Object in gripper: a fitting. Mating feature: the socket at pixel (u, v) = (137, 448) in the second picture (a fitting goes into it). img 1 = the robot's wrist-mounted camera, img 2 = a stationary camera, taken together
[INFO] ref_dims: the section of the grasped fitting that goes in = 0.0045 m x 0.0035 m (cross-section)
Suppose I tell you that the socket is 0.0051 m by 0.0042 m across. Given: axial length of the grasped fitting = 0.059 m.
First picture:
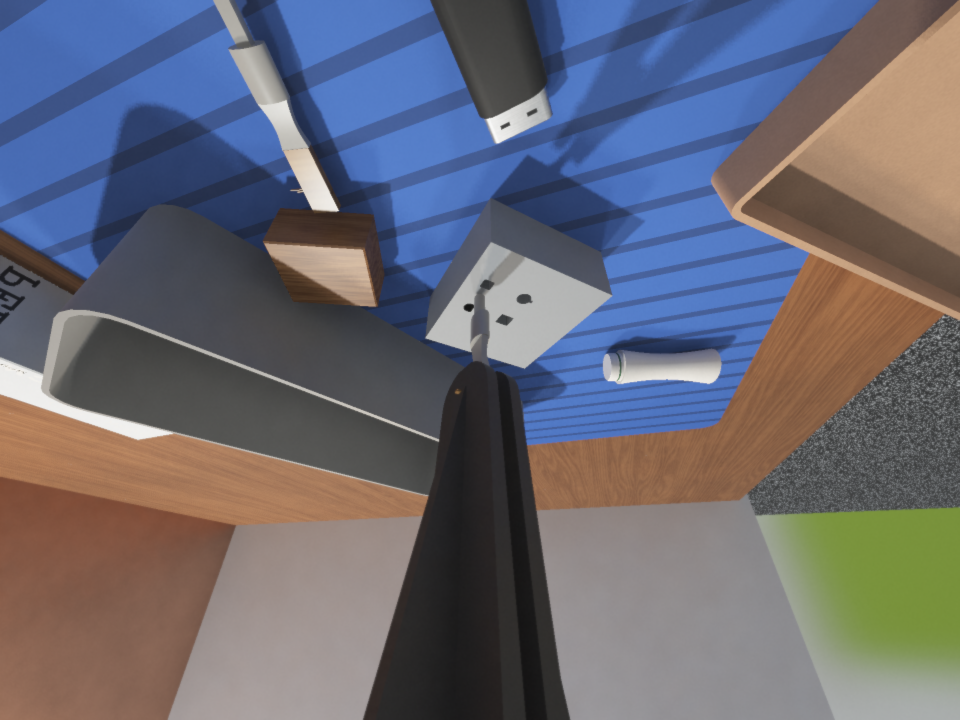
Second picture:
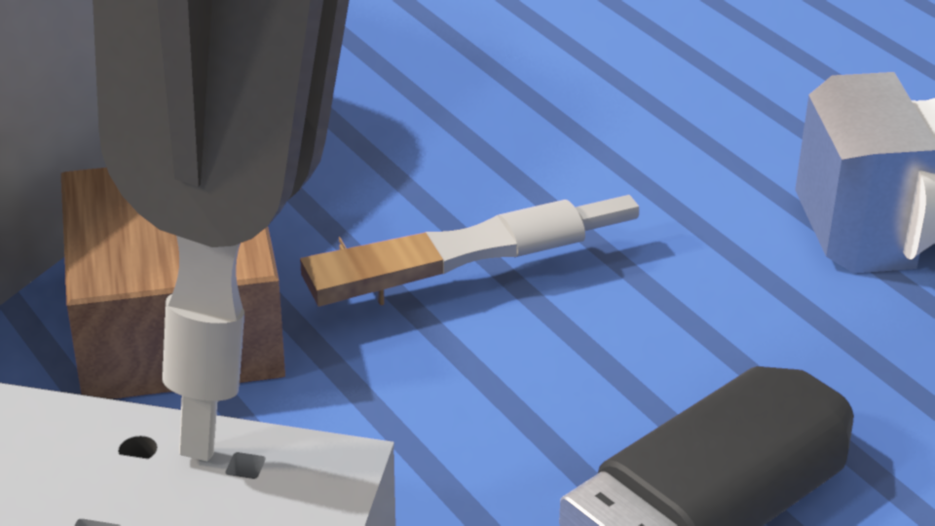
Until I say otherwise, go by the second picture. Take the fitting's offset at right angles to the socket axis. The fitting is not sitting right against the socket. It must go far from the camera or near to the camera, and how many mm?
Far from the camera, by 4 mm.
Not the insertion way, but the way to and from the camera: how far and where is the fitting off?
4 mm too close to the camera
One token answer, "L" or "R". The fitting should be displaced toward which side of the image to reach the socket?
L
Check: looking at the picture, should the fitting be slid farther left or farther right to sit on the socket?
Farther left
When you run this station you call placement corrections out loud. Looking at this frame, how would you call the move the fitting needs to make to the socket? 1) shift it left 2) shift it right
1
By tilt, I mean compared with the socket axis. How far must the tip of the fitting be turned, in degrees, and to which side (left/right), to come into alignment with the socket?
7 degrees, right
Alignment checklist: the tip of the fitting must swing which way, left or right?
right
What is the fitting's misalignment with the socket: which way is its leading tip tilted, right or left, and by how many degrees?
Left, 7 degrees
